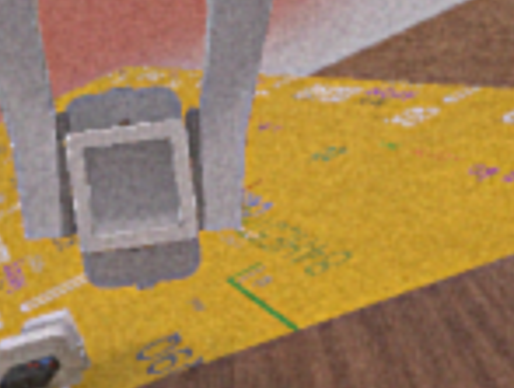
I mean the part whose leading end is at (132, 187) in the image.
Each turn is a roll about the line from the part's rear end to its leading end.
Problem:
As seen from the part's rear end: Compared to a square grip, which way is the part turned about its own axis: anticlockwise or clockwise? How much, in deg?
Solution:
5° clockwise

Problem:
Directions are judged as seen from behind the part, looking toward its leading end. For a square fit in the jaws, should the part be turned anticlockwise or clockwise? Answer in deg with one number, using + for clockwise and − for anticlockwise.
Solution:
-5

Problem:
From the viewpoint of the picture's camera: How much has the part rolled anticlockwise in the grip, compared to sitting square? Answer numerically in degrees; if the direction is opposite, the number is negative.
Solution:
5
